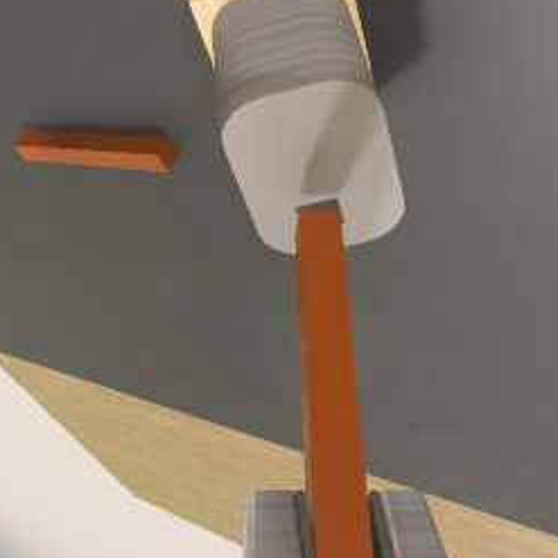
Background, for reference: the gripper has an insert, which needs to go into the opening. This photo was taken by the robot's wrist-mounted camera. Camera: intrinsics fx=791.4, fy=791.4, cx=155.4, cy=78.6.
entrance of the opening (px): [320, 216]
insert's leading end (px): [317, 221]
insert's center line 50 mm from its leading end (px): [334, 483]
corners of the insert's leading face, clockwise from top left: [299, 207], [340, 210], [334, 235], [294, 232]
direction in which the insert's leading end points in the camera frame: [0.10, -0.65, 0.75]
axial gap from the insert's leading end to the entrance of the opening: 6.1 mm
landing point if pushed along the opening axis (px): [312, 198]
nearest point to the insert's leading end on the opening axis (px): [325, 239]

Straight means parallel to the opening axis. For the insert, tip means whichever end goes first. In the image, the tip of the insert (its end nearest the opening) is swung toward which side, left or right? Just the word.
right

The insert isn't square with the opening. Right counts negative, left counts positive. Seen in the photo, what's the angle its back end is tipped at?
6°

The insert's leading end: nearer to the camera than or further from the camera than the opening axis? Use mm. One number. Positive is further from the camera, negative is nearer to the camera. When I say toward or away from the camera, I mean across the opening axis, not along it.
-5.8

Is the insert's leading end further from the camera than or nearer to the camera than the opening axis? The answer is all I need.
nearer

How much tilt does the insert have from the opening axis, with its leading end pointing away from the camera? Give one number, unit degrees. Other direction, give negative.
-1

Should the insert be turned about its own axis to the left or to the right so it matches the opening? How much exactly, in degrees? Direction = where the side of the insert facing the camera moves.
left, 19°
